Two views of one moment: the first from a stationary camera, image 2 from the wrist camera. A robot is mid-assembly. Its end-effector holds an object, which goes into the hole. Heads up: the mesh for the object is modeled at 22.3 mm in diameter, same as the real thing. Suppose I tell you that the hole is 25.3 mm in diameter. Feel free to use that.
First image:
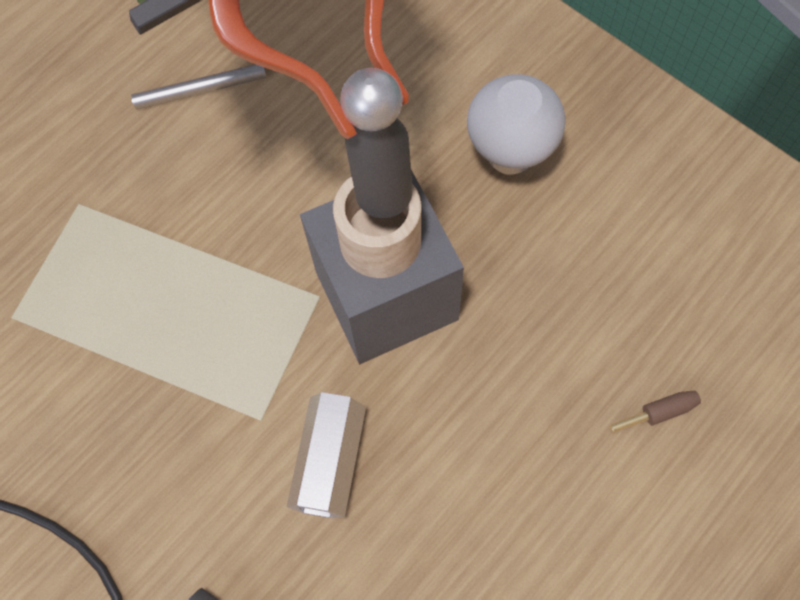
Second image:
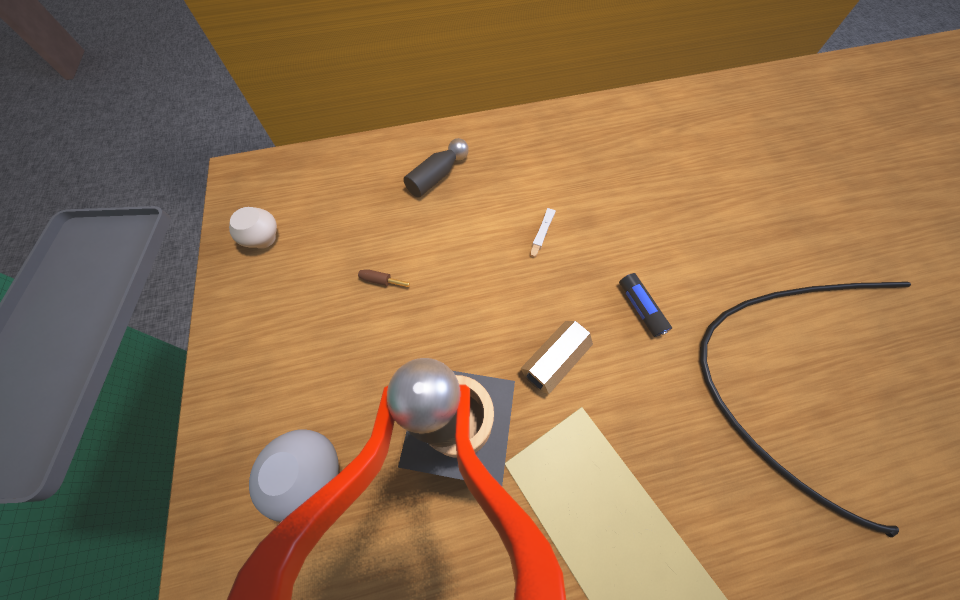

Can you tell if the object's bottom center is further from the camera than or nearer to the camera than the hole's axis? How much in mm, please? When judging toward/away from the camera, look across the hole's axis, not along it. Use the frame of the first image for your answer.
5.0 mm further

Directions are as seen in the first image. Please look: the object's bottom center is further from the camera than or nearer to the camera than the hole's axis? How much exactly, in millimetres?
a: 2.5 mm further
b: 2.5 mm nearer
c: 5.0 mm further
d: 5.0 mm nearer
c

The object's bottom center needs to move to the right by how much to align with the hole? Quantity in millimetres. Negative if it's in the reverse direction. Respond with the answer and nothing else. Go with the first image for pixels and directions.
-3.2

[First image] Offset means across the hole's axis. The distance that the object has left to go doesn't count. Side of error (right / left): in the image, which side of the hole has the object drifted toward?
Right

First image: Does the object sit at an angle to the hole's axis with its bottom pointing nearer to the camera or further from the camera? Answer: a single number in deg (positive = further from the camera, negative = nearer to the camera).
-1

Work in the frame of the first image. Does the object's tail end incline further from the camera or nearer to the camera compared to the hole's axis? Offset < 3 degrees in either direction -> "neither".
neither

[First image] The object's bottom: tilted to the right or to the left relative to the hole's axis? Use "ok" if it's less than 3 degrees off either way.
ok

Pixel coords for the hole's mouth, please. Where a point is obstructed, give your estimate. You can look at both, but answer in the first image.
[376, 206]

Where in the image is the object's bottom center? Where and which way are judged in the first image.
[383, 192]

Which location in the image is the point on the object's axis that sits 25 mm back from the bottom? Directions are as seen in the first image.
[379, 159]

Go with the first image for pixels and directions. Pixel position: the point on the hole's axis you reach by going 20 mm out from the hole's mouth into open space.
[374, 181]

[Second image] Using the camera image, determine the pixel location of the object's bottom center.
[443, 419]

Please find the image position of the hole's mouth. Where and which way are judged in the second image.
[455, 413]

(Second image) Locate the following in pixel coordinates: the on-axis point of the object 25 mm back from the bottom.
[437, 412]

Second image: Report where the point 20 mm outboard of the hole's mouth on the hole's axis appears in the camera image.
[452, 405]

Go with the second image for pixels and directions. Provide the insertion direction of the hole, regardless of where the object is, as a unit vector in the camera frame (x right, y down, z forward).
[0.01, 0.44, 0.90]

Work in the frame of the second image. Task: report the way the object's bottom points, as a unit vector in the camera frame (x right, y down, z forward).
[0.00, 0.42, 0.91]

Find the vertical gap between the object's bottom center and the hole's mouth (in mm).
1.3

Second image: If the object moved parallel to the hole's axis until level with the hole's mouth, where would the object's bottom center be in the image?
[443, 419]

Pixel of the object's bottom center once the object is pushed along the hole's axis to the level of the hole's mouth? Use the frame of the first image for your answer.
[384, 194]

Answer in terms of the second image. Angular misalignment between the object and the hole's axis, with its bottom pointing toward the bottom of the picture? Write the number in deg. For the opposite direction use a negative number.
-1
